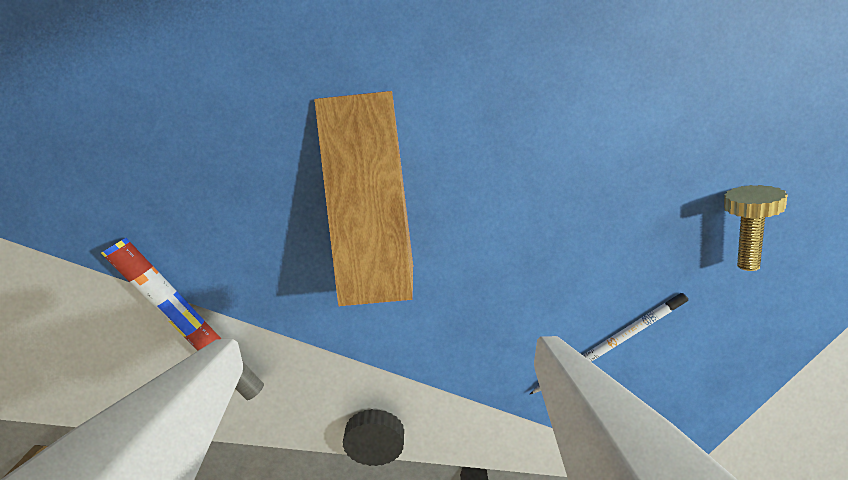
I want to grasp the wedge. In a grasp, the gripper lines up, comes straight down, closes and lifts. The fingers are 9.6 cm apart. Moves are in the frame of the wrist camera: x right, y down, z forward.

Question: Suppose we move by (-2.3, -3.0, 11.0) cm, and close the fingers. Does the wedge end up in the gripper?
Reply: Yes

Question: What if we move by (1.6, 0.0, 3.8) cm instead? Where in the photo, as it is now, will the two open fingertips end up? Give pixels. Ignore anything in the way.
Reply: (321, 328) and (549, 326)

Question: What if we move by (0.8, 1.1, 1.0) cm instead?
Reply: (276, 377) and (550, 374)

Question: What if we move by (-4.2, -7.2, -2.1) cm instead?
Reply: (52, 110) and (404, 110)

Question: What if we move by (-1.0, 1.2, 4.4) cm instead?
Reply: (263, 351) and (484, 349)

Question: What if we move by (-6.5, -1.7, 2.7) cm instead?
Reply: (108, 290) and (353, 288)

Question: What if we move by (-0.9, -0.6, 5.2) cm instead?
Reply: (274, 308) and (484, 306)
